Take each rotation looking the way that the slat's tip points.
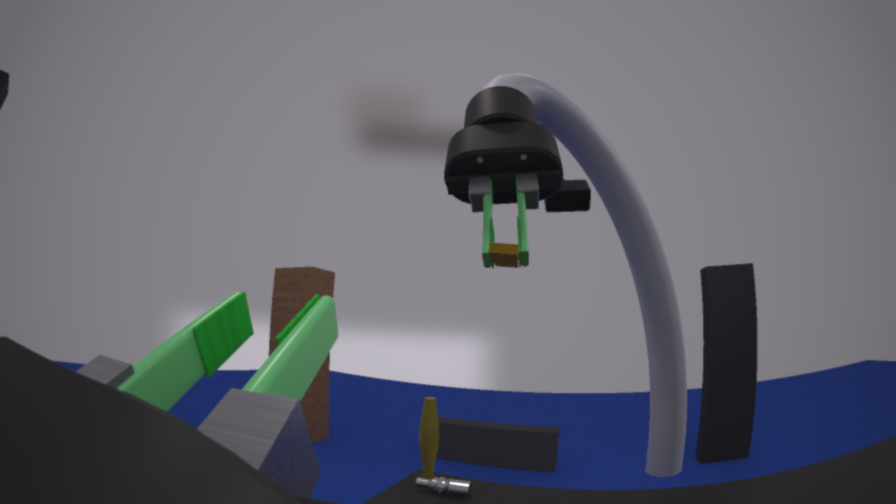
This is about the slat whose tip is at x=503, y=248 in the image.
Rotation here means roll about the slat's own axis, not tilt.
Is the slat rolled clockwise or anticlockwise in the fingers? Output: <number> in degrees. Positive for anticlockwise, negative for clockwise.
6.7

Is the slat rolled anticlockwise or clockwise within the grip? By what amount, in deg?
anticlockwise, 6.7°
